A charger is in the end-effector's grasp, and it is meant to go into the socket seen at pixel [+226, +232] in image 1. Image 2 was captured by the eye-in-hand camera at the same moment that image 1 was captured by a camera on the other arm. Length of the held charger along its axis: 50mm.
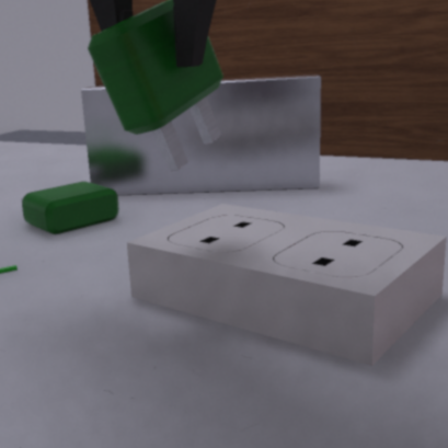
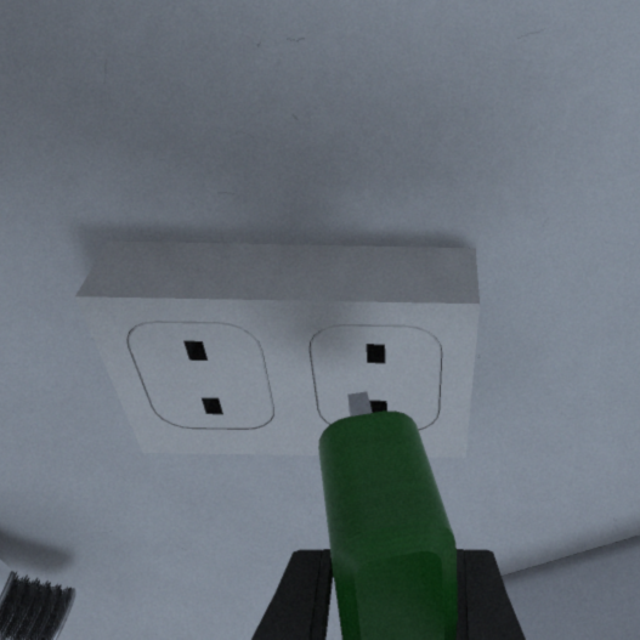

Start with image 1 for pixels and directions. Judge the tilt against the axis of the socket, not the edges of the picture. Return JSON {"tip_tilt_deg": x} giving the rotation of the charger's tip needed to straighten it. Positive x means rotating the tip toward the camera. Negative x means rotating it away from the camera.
{"tip_tilt_deg": 4.8}
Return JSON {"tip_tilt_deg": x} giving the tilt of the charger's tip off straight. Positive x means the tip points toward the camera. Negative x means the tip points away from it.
{"tip_tilt_deg": -4.8}
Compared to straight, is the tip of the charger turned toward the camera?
No
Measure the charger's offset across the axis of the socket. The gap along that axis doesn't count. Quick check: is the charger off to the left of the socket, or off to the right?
It's off to the left.
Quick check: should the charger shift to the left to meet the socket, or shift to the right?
It should shift to the right.
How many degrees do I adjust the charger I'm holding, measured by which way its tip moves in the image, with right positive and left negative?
-19.0°
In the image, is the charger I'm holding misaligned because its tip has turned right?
Yes
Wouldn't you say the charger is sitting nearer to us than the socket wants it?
Yes
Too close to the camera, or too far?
Too close.
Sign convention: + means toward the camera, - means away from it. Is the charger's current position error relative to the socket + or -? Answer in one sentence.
The error is +.
